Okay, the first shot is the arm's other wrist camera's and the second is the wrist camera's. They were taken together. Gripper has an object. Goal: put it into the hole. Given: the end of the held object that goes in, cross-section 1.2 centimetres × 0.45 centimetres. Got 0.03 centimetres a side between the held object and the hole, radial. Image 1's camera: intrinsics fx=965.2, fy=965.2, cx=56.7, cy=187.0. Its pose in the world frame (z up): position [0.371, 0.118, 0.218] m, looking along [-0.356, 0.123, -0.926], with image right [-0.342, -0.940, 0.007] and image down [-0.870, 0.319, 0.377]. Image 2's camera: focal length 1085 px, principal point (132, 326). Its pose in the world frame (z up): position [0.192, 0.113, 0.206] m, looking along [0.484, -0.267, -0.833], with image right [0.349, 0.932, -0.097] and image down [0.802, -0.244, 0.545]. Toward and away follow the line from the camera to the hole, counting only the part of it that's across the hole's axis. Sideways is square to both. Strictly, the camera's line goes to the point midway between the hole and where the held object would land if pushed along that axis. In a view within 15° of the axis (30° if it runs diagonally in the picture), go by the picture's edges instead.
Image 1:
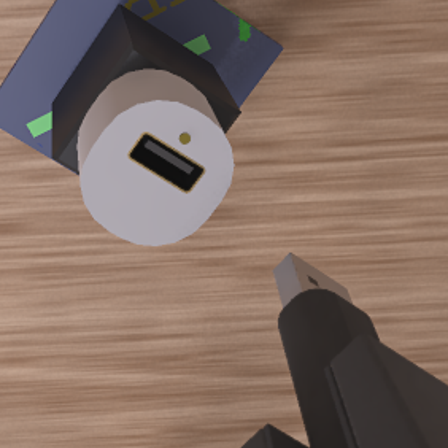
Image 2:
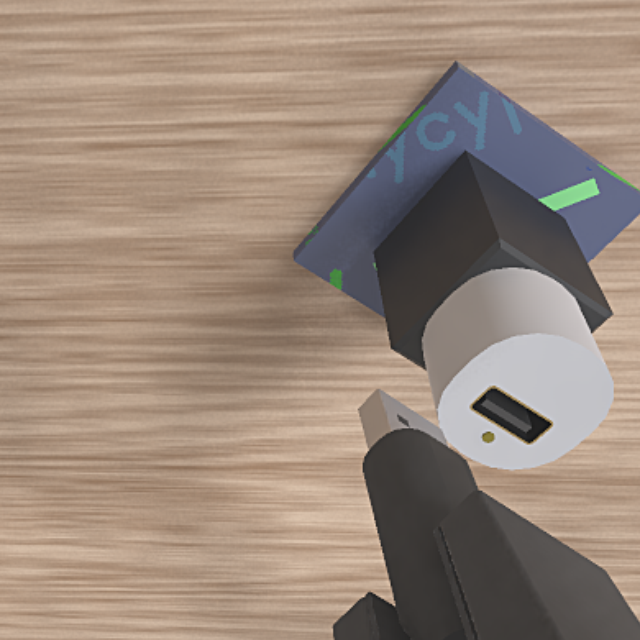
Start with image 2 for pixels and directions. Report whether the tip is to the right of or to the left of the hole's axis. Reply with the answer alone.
Left

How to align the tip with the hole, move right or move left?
Right

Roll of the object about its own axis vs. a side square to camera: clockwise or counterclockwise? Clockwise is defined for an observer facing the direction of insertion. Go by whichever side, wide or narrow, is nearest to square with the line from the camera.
Counterclockwise

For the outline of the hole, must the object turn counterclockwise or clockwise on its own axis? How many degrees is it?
2 deg counterclockwise

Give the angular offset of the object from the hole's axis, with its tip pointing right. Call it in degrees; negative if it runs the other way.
-5

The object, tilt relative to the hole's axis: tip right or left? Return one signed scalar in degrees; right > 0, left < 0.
-5

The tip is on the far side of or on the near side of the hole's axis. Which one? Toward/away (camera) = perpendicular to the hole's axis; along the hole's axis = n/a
Near side

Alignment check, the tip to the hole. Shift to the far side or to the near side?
Far side

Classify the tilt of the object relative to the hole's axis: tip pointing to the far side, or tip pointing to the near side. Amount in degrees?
4 deg to the far side

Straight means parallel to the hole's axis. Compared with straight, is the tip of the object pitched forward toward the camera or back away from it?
The tip is pitched back away from the camera.
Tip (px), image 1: (309, 279)
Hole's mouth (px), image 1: (166, 162)
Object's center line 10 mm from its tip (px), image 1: (322, 315)
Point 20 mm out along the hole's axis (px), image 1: (181, 208)
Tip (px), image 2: (399, 419)
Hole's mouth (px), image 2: (511, 415)
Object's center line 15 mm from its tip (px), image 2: (419, 481)
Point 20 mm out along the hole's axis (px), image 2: (538, 499)
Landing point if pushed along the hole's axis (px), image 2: (386, 343)
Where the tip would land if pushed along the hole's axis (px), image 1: (282, 229)

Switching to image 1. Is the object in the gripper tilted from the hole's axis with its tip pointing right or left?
Right
